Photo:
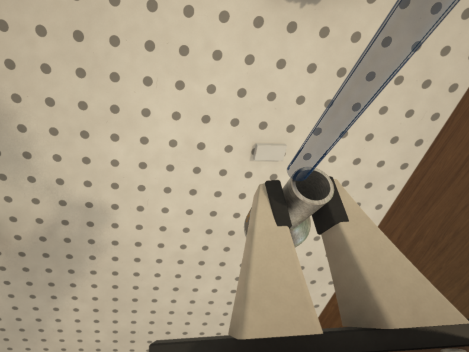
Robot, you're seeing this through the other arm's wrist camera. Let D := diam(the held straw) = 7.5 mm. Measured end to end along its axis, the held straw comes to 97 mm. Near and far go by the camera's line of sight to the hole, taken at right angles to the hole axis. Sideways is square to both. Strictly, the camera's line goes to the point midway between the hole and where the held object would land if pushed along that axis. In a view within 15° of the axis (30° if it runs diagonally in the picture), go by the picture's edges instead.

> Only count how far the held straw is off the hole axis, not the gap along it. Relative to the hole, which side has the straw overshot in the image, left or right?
Left
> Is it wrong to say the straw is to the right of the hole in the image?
Yes
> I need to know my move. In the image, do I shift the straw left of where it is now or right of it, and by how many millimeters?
Right of it, 7 mm
